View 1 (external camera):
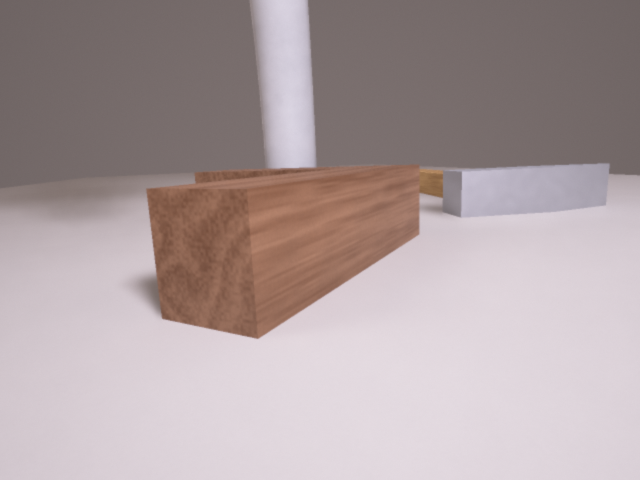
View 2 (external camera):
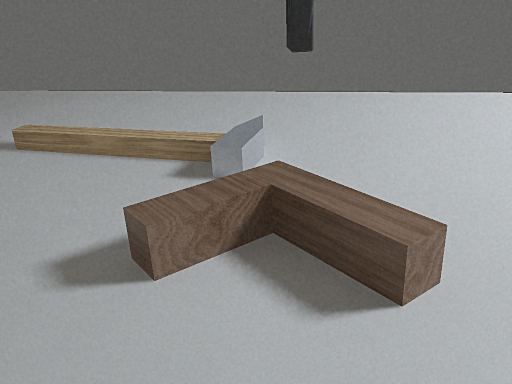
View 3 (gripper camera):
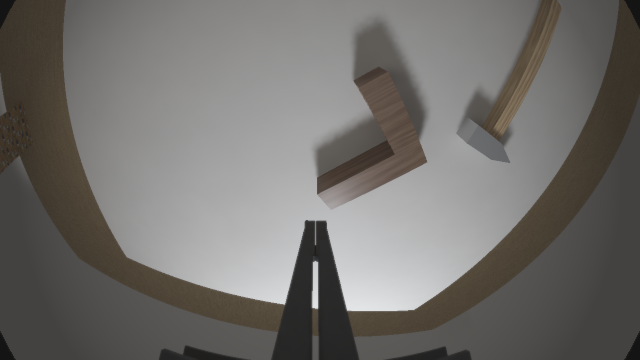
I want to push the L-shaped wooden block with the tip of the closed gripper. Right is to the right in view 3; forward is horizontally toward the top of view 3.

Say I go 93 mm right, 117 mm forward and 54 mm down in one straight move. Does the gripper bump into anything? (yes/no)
no
